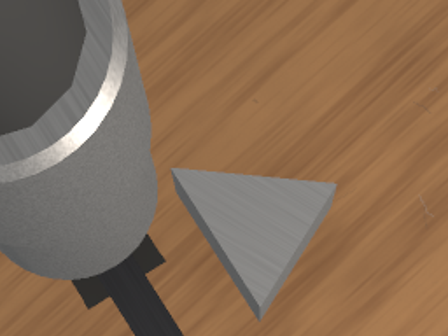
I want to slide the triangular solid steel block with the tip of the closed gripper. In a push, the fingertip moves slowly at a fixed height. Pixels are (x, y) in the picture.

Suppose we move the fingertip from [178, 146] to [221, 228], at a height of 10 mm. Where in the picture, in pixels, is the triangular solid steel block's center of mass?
[255, 230]

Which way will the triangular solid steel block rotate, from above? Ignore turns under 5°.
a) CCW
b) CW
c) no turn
a
